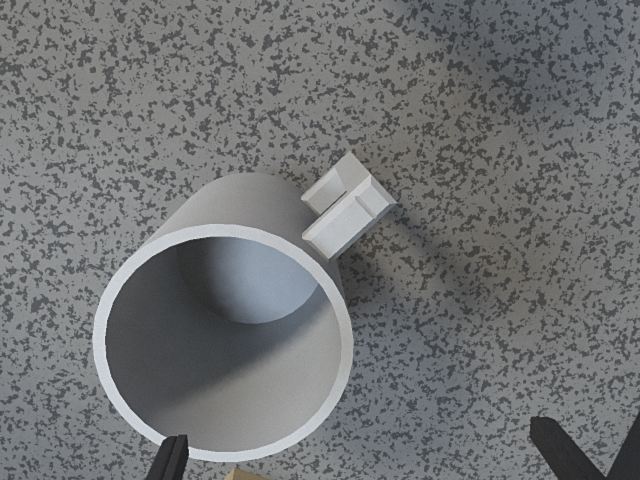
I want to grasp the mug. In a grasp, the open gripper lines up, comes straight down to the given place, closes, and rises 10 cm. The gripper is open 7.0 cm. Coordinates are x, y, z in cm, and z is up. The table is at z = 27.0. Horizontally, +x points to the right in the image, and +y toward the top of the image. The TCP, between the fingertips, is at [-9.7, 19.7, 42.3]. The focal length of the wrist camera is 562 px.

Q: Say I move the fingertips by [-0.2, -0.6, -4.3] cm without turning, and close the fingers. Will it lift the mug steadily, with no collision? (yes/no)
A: no
